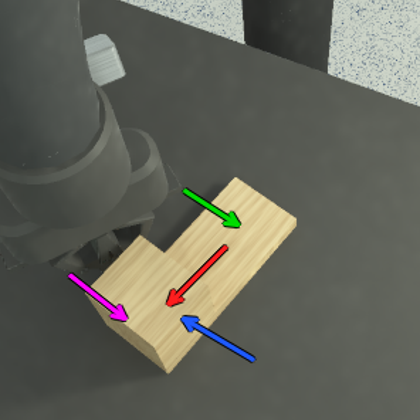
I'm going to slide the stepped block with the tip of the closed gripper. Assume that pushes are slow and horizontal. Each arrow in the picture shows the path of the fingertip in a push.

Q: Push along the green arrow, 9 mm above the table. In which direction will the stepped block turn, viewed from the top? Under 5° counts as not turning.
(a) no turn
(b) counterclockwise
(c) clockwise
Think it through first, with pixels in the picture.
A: The push goes from [185, 191] to [237, 224].
In the picture, it goes mostly right.
The center of mass is at [174, 289]. Projected to the push's height, it's at [177, 298].
The push's line passes above the center of mass.
Pushing right, above the center of mass, turns it clockwise.
Answer: c
